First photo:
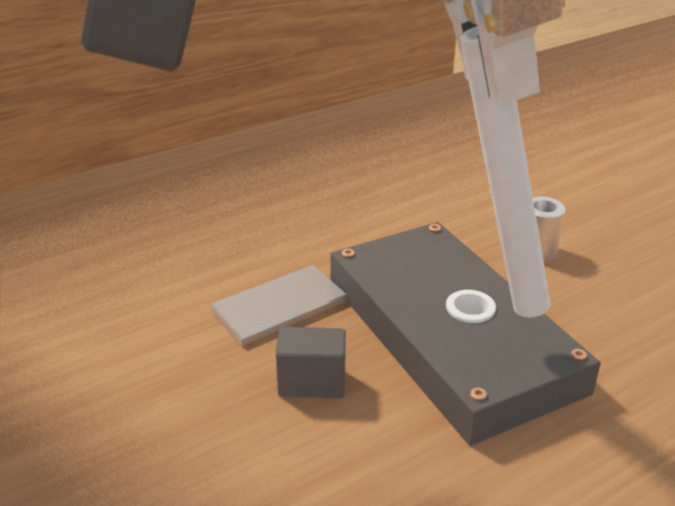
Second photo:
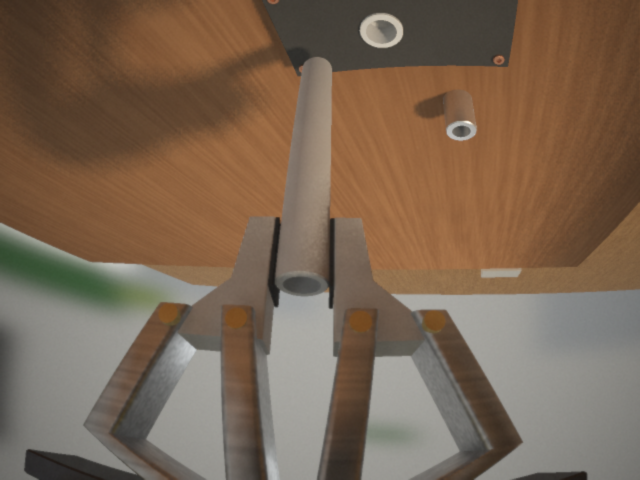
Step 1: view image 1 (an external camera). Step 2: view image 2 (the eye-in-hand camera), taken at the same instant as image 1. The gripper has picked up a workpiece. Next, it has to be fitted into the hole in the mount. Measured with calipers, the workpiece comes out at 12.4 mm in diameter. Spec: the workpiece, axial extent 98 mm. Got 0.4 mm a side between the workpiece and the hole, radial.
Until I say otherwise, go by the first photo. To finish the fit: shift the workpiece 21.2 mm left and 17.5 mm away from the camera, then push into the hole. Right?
Not yet. Tilt the workpiece's rear end 16° right, pivoting on its tip. Then make that move, and slide it straight in.
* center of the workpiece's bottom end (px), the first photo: (532, 305)
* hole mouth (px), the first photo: (471, 304)
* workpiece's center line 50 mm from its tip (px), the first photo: (509, 180)
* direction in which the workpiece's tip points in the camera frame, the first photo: [0.27, 0.82, 0.51]
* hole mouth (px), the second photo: (381, 32)
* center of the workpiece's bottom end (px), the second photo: (317, 69)
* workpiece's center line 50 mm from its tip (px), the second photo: (311, 144)
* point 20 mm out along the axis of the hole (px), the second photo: (380, 61)
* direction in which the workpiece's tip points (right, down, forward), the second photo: [0.01, -0.83, 0.56]
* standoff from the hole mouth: 16.8 mm
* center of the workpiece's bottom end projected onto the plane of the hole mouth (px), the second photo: (322, 45)
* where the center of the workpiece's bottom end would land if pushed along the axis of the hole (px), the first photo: (525, 343)
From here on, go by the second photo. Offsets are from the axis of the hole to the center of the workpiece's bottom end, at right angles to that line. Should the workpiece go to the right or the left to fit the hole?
It should go to the right.
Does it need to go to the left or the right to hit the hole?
right
